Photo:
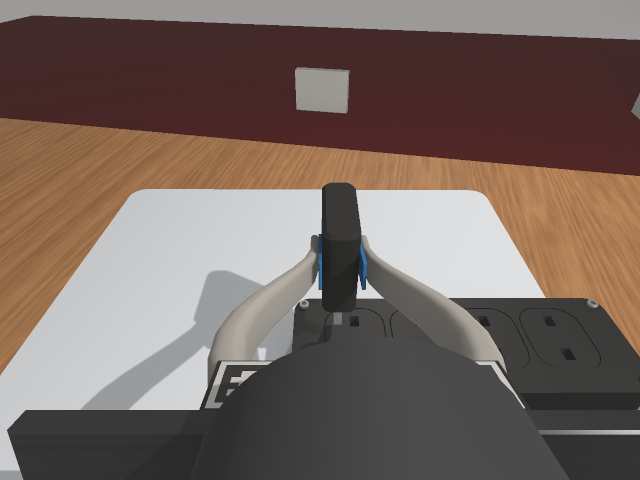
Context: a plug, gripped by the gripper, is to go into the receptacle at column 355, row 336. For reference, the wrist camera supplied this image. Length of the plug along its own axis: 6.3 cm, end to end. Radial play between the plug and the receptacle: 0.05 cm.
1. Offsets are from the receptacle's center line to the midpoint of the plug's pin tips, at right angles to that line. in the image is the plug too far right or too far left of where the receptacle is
too far left
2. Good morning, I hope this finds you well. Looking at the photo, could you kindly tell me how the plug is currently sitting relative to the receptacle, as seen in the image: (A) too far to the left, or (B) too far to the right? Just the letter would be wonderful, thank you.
A
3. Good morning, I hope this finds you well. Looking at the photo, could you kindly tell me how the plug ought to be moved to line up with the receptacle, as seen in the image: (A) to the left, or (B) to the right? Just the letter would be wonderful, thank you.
B
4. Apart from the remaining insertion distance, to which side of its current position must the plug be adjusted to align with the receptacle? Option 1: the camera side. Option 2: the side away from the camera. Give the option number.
1
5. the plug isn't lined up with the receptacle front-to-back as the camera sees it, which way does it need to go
forward, toward the camera
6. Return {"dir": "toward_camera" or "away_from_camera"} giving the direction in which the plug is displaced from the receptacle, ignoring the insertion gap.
{"dir": "away_from_camera"}
